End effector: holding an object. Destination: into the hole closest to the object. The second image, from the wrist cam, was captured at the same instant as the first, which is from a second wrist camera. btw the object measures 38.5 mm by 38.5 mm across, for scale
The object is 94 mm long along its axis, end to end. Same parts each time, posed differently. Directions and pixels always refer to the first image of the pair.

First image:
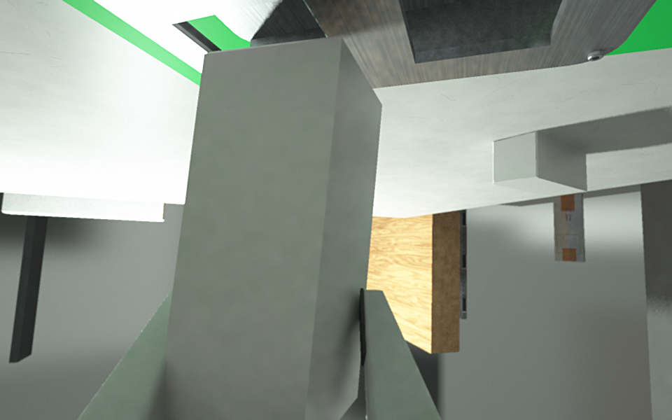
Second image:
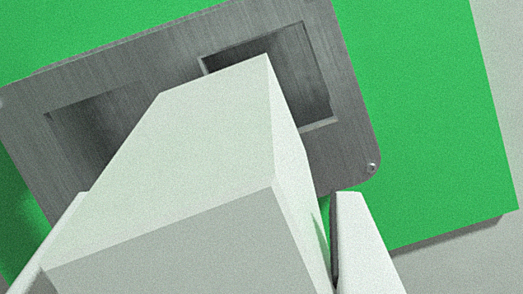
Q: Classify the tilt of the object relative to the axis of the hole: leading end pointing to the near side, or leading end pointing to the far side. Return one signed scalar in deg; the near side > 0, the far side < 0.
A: 1.5
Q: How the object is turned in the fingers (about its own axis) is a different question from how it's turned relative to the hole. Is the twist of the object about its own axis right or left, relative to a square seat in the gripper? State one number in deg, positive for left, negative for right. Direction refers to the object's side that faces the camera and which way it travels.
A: 20.1
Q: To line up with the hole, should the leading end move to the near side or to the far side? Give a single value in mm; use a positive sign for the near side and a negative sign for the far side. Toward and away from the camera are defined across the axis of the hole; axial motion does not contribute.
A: -10
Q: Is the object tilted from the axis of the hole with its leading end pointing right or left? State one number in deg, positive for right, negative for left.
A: 3.1
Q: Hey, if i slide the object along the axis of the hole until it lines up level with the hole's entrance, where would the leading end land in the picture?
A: (305, 38)
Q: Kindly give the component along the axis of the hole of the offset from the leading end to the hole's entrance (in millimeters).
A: 12 mm

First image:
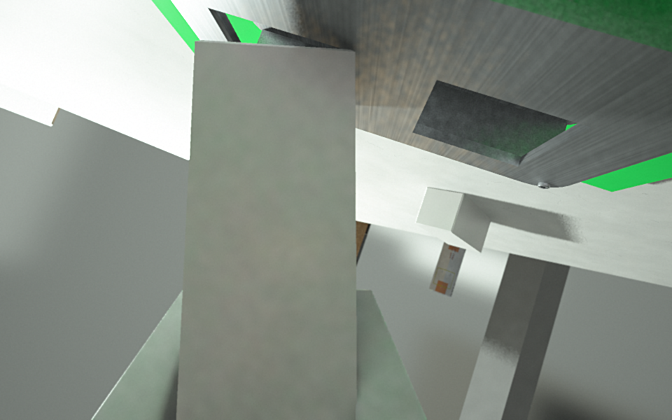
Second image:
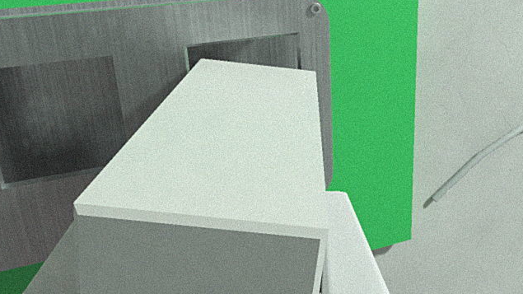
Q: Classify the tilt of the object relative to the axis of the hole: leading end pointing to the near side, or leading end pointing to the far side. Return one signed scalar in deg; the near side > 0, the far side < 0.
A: -6.4
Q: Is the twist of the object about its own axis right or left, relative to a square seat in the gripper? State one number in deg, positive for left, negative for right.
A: -6.7
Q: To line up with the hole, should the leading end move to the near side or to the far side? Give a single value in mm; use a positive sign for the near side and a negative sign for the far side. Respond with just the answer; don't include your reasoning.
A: -6
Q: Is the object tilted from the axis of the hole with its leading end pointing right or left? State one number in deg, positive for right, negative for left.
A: -18.4
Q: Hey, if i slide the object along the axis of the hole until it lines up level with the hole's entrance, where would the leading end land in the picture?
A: (289, 58)
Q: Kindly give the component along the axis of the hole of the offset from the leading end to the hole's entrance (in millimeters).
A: 7 mm

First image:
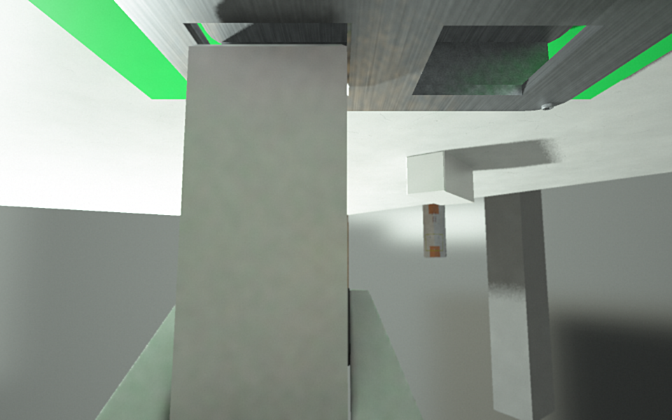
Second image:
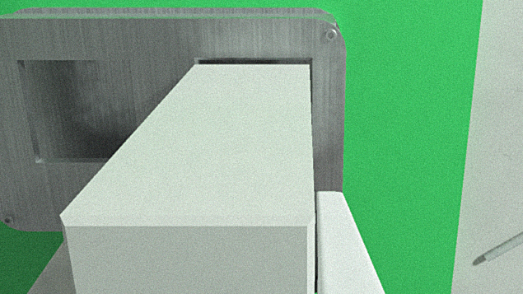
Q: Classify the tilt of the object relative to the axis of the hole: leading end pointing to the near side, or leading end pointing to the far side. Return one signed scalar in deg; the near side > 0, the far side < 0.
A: 0.0
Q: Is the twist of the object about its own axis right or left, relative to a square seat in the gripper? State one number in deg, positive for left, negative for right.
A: 0.0
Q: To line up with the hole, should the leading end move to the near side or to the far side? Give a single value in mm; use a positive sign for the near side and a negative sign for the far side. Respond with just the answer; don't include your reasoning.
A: 0
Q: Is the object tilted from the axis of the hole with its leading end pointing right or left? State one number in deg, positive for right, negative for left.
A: 0.0
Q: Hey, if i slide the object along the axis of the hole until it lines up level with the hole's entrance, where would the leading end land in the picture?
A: (281, 66)
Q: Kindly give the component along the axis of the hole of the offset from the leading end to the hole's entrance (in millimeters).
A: 4 mm
